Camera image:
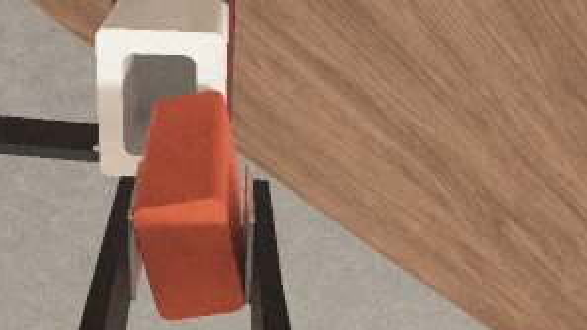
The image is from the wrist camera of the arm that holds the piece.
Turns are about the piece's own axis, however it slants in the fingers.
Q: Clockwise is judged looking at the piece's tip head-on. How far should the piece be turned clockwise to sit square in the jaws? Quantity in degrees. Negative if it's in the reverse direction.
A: -12.3
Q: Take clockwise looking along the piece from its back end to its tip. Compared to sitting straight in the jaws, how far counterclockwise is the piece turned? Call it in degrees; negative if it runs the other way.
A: +12.3
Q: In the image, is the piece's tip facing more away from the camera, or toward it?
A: away
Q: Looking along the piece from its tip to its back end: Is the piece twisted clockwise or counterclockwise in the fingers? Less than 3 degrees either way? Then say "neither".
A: clockwise
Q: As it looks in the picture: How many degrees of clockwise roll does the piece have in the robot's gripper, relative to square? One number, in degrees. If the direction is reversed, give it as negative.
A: -12.3
